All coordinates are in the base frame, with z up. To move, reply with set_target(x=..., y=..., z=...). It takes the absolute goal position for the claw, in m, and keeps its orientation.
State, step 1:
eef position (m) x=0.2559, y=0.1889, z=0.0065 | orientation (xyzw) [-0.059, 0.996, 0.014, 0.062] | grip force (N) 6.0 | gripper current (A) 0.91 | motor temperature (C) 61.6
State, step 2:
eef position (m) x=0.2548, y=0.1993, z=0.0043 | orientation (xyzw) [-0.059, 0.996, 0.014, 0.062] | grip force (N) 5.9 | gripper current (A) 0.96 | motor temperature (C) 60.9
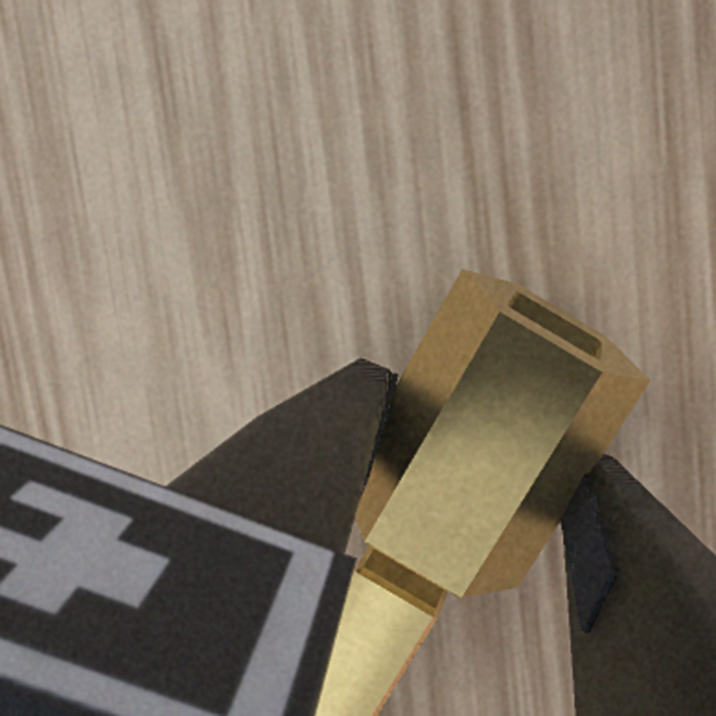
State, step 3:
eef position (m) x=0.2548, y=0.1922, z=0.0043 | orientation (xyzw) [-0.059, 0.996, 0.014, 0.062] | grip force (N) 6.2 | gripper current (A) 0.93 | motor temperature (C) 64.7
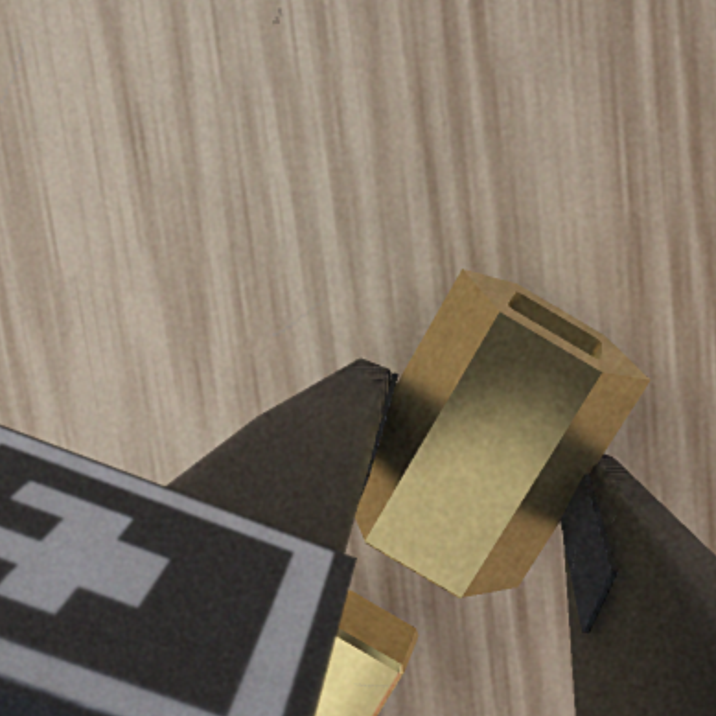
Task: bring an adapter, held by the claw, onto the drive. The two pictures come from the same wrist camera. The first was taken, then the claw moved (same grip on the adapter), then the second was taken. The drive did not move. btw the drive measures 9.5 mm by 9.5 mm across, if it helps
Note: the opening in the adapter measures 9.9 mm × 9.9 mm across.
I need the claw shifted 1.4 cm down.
set_target(x=0.2548, y=0.1922, z=-0.0097)
